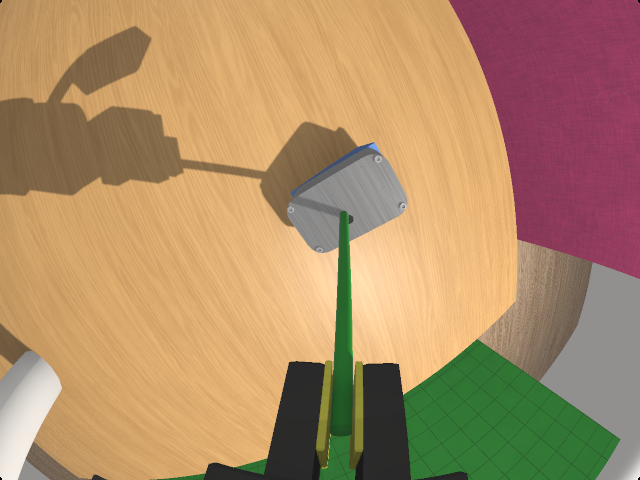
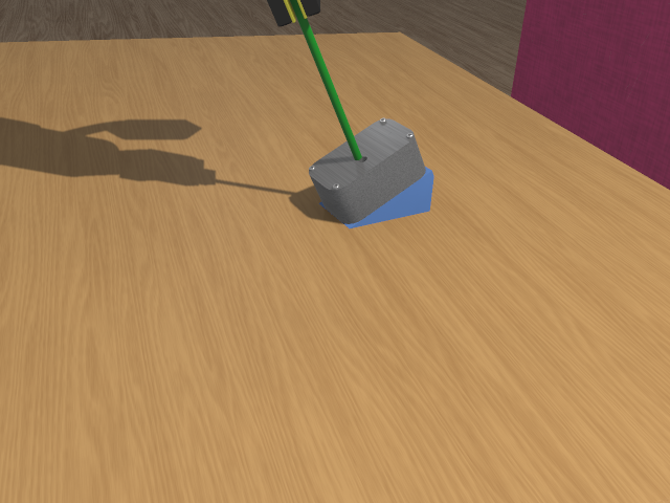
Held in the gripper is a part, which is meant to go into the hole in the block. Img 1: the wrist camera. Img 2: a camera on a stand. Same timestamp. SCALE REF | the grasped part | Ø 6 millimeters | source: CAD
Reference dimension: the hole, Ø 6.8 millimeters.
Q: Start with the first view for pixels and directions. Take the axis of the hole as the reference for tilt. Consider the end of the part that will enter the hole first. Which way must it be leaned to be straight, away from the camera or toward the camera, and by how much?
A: Away from the camera, 2°
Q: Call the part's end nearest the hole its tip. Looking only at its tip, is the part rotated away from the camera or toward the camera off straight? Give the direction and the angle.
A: Toward the camera, 2°
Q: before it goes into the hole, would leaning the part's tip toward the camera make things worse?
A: yes
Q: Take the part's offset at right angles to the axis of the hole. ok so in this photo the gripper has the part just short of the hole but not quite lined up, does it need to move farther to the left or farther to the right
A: farther to the right
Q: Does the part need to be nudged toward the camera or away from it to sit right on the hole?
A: Away from it
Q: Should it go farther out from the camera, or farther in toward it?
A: Farther out from the camera, 3.6 mm.
